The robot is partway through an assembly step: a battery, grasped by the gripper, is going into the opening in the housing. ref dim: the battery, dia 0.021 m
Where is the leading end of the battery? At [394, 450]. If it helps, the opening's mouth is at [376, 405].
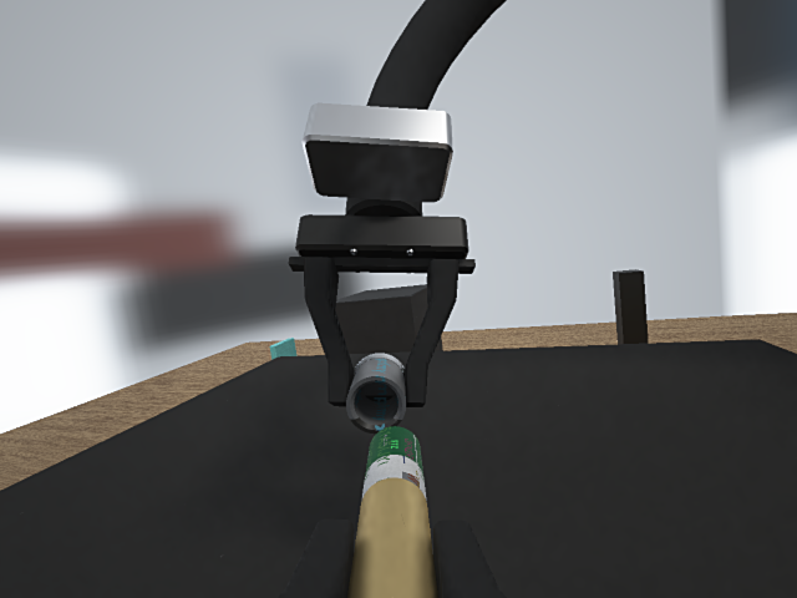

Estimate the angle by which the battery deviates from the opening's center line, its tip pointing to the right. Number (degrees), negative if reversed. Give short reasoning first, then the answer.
Tip at [394, 450]
50 mm back along its center line: [393, 558]
If it were straight, that would be at [393, 558]
The difference has a component of 0.0 px to the right
At about 3.8 px/mm, that's 0.0 / 3.8 = 0.0 mm
Its rear end leans asin(0.0 / 50) = 0° that way
Final answer: 0
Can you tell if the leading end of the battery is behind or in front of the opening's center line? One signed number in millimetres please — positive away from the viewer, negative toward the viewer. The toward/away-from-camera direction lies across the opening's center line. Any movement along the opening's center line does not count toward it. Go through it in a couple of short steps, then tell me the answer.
Tip at [394, 450], opening at [376, 405]
Gap along the axis ≈ 25.7 mm
Pushed straight in, it lands at [395, 420]
Its miss has a component of 13.3 px away from the viewer
Scale that way ≈ 1.97 px/mm
Offset = 13.3 / 1.97 = 6.8 mm
Final answer: +6.8
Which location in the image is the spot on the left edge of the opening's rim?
[353, 403]
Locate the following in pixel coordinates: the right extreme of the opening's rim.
[398, 407]
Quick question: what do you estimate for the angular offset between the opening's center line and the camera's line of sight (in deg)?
25
